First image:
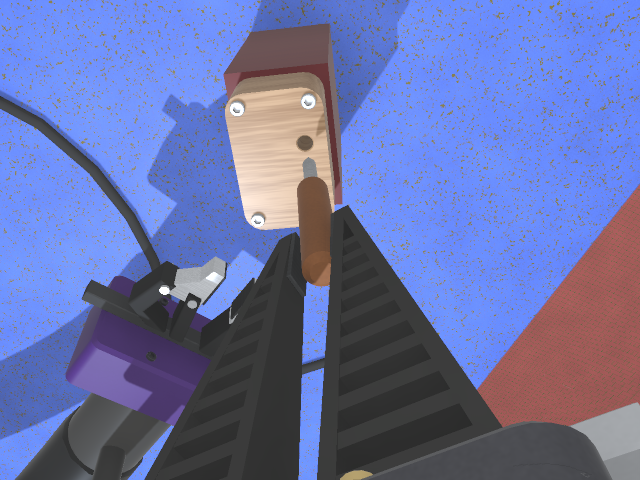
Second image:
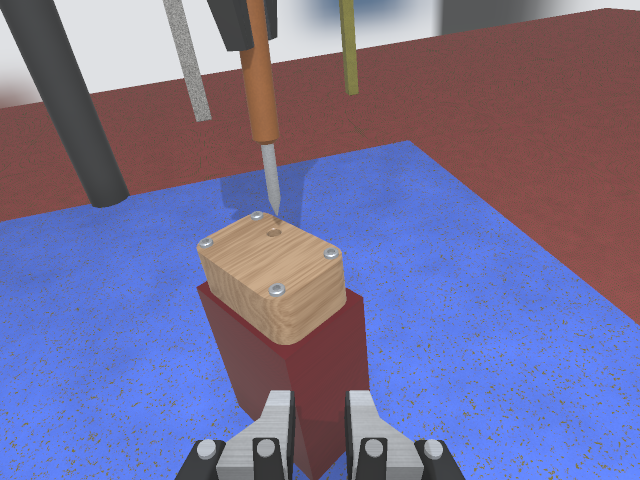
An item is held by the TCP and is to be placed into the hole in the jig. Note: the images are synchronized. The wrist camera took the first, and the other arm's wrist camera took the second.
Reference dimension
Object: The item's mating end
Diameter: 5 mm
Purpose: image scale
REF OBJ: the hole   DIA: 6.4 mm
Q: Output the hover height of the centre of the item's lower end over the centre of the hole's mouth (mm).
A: 9
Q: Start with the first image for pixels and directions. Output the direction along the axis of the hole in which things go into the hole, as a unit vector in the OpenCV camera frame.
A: [0.02, -0.49, 0.87]
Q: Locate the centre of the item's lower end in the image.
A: (308, 158)
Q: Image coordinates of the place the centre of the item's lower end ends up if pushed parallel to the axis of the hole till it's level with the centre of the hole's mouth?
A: (309, 149)
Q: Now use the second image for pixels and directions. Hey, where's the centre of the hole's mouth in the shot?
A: (274, 232)
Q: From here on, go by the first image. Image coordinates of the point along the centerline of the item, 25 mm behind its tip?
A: (311, 181)
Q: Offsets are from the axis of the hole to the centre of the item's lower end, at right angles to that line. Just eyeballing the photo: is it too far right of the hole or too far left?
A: It's too far right.
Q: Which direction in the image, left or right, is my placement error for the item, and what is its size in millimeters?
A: Right, 2 mm
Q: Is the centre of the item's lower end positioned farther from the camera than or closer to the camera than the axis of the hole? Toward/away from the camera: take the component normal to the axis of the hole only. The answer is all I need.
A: farther
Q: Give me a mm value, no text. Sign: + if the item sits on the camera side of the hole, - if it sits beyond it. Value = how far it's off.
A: -2
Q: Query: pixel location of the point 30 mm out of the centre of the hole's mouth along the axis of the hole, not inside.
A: (301, 173)
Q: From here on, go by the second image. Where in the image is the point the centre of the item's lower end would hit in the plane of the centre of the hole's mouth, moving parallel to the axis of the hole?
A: (280, 232)
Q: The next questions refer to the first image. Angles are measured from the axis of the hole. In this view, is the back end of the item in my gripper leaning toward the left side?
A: No
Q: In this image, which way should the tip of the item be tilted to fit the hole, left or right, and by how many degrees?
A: Right, 4 degrees
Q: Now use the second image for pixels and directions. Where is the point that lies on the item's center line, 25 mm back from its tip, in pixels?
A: (269, 159)
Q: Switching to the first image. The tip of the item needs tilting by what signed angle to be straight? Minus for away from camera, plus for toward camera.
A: +3°
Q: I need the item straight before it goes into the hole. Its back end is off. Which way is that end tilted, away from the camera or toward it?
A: Toward the camera.
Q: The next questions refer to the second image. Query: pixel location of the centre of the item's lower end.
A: (276, 215)
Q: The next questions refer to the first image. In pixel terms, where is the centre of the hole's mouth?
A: (305, 143)
